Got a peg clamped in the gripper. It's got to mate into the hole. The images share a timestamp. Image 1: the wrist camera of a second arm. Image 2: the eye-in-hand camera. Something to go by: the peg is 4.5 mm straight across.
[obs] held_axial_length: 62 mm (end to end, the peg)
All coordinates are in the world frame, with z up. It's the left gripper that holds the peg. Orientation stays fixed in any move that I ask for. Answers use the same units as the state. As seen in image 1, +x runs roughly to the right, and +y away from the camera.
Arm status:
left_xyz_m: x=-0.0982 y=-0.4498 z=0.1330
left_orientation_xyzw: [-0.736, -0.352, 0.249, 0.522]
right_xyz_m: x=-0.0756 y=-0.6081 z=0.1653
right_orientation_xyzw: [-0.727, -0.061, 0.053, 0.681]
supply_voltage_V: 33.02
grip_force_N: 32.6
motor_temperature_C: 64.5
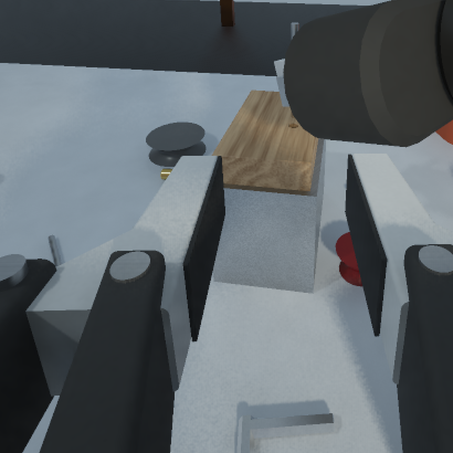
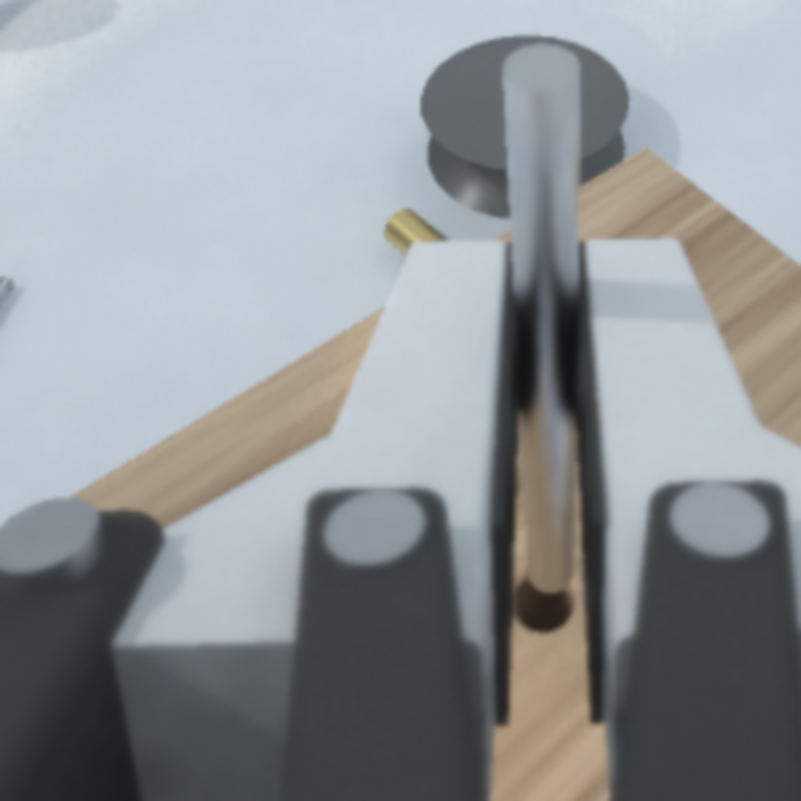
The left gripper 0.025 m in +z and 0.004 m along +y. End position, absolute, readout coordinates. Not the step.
x=-0.0982 y=-0.4458 z=0.1580
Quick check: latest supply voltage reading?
33.02 V
